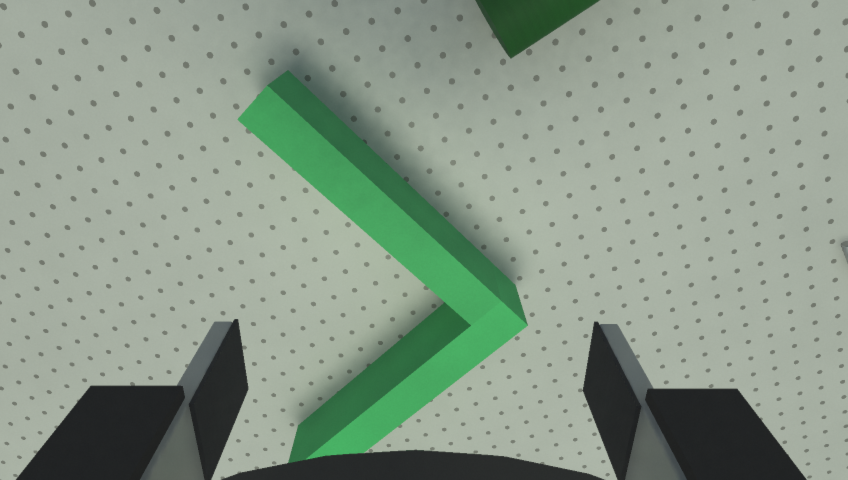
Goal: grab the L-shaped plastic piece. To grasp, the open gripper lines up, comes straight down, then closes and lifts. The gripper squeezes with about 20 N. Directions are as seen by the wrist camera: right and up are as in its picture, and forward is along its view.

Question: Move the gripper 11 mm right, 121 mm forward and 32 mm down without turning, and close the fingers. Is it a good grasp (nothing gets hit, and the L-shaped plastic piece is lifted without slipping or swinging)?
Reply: No.
